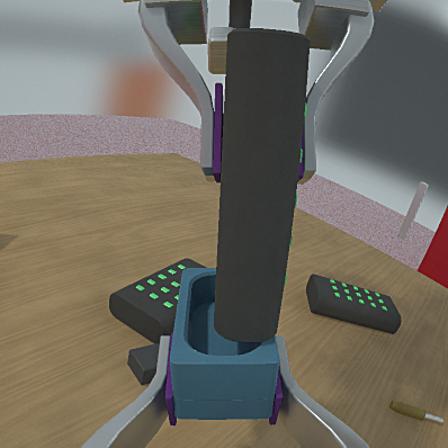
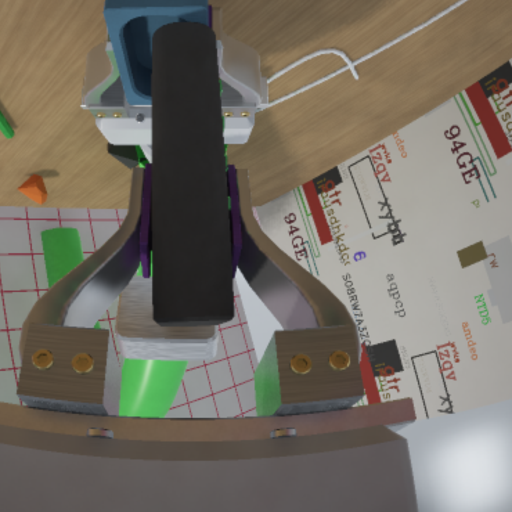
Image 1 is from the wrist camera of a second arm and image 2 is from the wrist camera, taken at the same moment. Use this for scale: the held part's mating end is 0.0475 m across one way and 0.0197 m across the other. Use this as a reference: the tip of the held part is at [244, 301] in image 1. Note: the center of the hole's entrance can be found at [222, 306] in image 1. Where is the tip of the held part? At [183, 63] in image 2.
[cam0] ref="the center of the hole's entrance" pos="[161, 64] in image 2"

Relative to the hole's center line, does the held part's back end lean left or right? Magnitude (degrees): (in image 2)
2° right
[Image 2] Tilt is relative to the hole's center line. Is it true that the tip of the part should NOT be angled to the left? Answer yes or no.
yes
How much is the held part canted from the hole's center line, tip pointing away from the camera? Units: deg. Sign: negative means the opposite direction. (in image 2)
0
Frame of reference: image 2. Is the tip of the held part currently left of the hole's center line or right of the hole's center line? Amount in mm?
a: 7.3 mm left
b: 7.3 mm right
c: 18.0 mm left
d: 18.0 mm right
b
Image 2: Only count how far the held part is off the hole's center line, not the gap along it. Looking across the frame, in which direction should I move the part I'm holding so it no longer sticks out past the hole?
To the left.
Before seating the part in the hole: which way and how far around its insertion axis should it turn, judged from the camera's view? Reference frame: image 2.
counterclockwise 3°
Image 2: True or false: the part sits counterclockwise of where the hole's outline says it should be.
False.
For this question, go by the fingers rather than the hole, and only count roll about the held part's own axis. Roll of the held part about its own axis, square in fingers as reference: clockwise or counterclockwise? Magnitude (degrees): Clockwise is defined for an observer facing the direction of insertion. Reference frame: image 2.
0°
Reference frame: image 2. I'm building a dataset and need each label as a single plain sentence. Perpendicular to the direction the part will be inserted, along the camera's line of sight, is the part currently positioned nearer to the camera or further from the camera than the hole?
It is positioned nearer to the camera.
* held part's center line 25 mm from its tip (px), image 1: [250, 233]
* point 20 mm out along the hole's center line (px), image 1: [223, 252]
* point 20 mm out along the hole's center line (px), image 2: [159, 116]
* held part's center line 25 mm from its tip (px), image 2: [185, 131]
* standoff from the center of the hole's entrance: 1.0 mm
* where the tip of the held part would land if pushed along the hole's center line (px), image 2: [183, 61]
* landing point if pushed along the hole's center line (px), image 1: [244, 304]
